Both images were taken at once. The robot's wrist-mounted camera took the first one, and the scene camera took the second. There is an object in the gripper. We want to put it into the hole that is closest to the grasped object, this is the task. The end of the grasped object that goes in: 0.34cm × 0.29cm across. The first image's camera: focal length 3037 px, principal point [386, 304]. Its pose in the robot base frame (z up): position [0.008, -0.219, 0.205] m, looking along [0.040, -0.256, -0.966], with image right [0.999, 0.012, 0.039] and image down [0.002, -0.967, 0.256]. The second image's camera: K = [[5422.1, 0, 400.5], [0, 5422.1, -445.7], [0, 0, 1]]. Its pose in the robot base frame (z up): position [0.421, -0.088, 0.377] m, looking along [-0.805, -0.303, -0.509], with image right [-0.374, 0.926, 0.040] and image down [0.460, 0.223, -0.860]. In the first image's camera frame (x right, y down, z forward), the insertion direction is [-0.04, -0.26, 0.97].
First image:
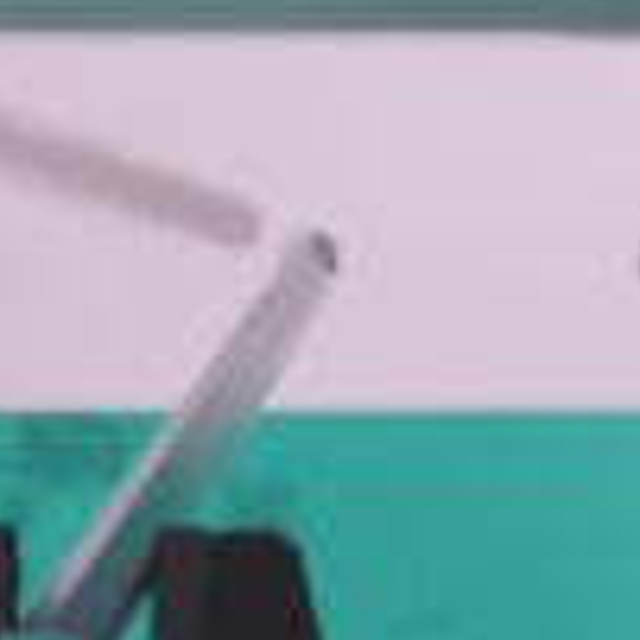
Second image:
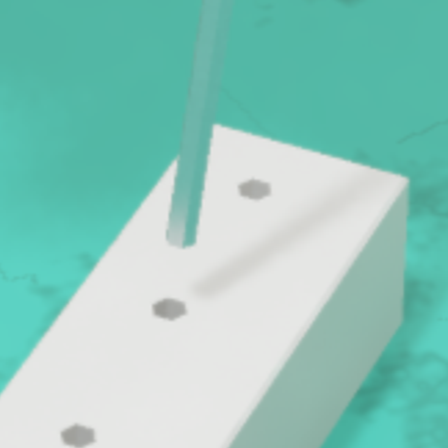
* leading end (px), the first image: [306, 278]
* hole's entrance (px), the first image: [309, 258]
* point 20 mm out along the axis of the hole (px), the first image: [314, 344]
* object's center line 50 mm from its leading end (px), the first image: [166, 489]
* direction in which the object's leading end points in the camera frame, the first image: [0.10, -0.19, 0.98]
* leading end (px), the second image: [180, 241]
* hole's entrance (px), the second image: [169, 308]
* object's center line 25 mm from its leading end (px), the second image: [212, 33]
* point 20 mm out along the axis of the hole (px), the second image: [173, 154]
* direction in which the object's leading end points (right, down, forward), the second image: [-0.15, 0.90, 0.41]
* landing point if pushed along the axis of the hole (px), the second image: [178, 308]
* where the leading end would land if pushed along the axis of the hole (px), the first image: [304, 244]

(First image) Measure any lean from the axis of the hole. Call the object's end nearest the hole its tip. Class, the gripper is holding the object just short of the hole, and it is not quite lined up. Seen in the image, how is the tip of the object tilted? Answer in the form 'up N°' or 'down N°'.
down 4°

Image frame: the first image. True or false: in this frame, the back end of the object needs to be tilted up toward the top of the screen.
False

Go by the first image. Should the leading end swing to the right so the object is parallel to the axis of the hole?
no

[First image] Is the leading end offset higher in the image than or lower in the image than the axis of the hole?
higher

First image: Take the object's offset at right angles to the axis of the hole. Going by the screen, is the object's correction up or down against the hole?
The correction is down on the screen.

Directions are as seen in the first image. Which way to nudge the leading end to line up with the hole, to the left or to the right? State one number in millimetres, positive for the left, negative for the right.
-0.3

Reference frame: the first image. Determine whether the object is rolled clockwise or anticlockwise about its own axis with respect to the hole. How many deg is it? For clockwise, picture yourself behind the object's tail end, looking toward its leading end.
Can't tell exactly from this view: probably between 26° clockwise and 2° anticlockwise. A closer look or another angle would help.

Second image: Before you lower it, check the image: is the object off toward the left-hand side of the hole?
No
